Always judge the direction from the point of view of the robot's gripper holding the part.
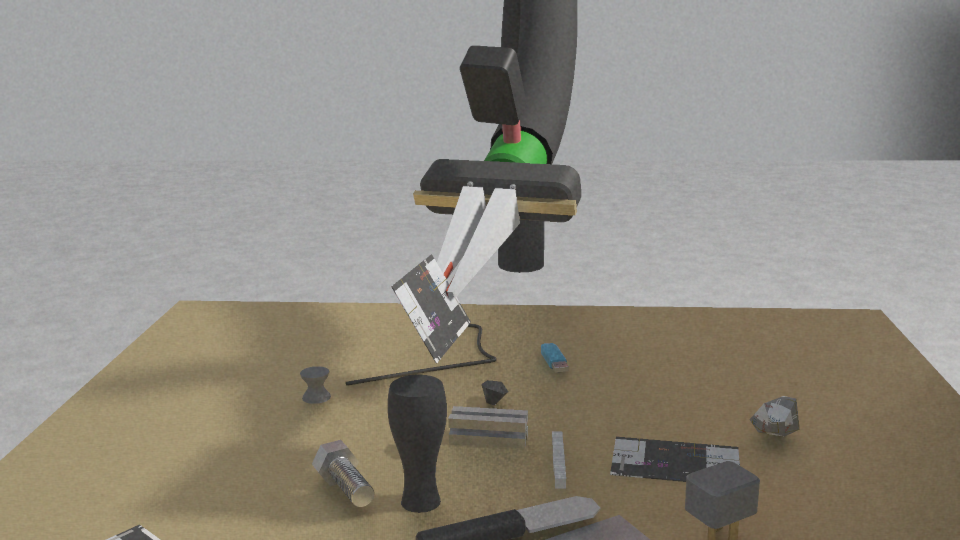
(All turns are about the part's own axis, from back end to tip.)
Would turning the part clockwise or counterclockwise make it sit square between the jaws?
counterclockwise
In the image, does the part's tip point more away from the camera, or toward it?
toward
